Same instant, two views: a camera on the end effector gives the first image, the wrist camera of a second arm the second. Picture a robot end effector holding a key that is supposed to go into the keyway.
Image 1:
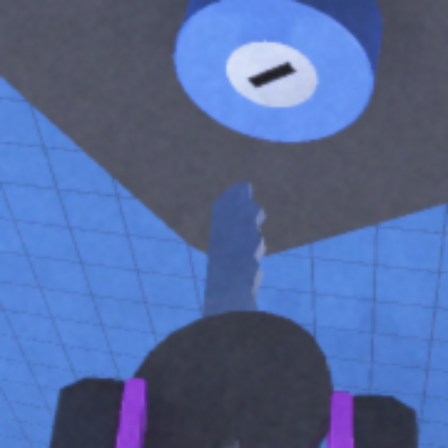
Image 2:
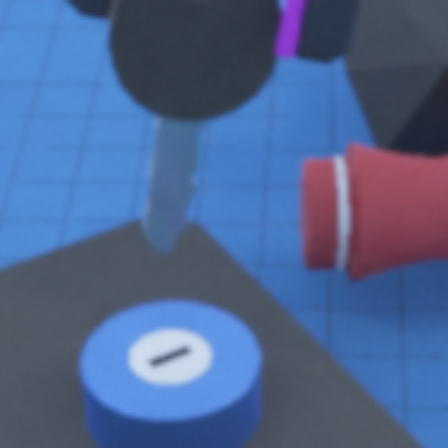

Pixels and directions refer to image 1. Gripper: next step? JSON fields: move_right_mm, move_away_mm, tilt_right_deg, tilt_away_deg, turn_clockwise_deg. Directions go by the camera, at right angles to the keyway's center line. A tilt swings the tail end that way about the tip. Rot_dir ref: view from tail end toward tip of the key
{"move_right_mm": -0.1, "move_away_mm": 0.0, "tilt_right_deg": -8, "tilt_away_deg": 7, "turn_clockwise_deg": -22}
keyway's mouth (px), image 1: [271, 75]
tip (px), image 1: [242, 187]
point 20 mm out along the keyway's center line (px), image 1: [244, 180]
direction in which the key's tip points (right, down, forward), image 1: [0.06, -0.69, 0.72]
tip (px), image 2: [165, 249]
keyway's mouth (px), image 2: [170, 356]
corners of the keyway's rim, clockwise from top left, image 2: [145, 361], [187, 344], [194, 352], [152, 368]
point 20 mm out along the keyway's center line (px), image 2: [164, 256]
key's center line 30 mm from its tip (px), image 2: [191, 61]
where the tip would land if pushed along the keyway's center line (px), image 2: [170, 356]
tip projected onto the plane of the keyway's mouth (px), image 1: [272, 75]
